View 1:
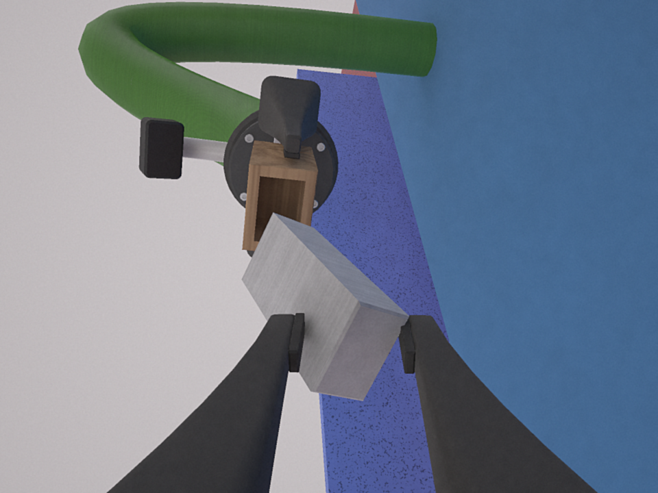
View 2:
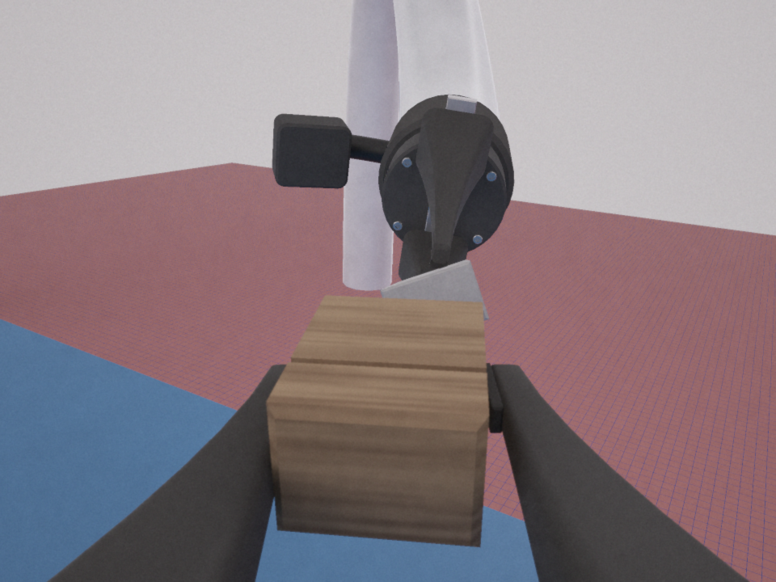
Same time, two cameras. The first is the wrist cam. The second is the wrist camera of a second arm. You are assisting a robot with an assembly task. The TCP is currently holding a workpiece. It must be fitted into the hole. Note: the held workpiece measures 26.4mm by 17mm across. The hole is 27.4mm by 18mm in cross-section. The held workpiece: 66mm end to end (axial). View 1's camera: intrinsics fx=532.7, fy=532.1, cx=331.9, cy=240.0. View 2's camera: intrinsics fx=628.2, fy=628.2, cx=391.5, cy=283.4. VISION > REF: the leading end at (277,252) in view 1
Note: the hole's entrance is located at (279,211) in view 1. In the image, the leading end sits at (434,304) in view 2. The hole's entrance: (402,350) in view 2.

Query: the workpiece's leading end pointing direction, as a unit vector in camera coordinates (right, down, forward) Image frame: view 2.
[-0.10, 0.04, -0.99]
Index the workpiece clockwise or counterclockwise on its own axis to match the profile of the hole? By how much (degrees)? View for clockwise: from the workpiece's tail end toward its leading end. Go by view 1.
Counterclockwise, 20°
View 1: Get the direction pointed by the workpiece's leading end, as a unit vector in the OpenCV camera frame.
[-0.41, -0.37, 0.83]
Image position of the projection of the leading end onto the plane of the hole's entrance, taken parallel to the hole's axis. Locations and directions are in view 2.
(428,351)
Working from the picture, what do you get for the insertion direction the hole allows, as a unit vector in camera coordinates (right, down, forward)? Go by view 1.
[-0.09, -0.37, 0.93]
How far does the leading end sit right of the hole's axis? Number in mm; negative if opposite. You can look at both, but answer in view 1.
-1
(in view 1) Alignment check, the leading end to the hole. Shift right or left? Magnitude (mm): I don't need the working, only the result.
Right, 1 mm
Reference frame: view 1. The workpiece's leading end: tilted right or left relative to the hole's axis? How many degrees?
Left, 19°
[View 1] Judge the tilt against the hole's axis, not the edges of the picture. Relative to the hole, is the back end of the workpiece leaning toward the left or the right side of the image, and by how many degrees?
Toward the right side, 19 degrees
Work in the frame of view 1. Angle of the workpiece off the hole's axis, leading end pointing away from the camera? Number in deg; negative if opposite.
-2
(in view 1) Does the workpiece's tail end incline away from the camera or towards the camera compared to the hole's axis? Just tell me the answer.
Away
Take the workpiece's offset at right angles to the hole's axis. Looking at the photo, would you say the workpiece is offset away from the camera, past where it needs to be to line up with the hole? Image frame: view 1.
Yes
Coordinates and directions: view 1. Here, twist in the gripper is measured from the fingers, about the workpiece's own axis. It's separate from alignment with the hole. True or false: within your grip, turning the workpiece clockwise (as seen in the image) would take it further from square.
True
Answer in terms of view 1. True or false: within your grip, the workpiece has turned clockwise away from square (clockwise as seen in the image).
True
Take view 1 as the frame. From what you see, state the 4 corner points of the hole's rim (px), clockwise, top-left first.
(259,176), (305,181), (297,245), (253,241)
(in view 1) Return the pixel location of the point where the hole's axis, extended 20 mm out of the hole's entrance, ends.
(279,229)
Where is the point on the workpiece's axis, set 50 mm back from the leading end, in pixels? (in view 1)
(335,322)
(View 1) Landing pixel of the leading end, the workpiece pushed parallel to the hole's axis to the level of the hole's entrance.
(277,225)
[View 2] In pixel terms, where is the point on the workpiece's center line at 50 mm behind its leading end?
(438,294)
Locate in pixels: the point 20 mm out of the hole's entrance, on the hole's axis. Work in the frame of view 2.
(409,315)
